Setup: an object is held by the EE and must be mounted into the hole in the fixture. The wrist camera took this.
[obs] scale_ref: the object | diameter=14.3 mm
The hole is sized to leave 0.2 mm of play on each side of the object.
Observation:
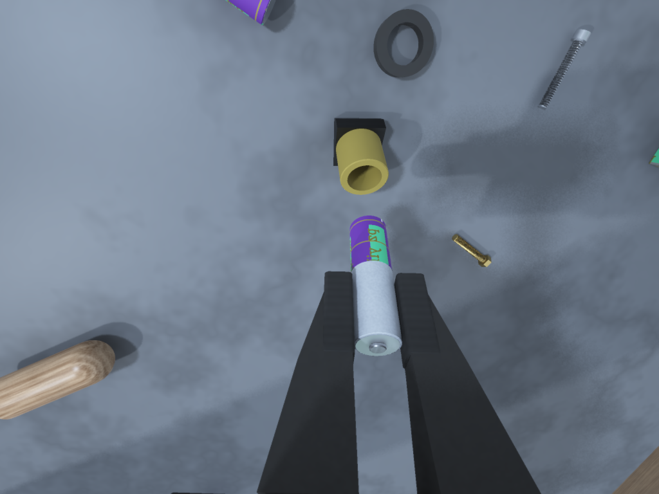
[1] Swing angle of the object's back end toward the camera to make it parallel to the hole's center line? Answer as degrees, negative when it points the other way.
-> -11
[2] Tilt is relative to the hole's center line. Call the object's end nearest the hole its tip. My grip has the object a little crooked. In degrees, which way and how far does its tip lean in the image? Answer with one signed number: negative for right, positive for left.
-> -4°
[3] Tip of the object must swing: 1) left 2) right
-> 1
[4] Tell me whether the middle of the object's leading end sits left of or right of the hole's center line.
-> left
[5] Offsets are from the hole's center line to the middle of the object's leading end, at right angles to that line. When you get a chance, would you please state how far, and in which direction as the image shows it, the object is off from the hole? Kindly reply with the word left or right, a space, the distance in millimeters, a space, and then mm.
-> left 3 mm
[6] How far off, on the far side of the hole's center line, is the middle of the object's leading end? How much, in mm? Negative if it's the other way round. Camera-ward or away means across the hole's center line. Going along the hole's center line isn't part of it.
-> 3
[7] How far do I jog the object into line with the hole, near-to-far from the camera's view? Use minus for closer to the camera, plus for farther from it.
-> -3 mm
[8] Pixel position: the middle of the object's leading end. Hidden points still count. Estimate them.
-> (367, 228)
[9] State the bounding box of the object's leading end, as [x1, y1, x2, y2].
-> [349, 214, 385, 241]
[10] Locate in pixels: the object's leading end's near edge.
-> (365, 215)
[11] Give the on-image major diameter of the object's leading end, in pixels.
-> 36 px
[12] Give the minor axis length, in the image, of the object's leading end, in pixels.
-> 26 px
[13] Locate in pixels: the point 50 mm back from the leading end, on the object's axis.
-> (377, 345)
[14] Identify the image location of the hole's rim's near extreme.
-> (362, 165)
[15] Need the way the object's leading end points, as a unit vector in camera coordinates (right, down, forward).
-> [0.02, -0.72, 0.69]
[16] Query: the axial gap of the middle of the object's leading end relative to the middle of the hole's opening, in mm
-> 24 mm
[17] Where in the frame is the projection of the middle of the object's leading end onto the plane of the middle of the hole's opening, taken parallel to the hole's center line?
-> (359, 184)
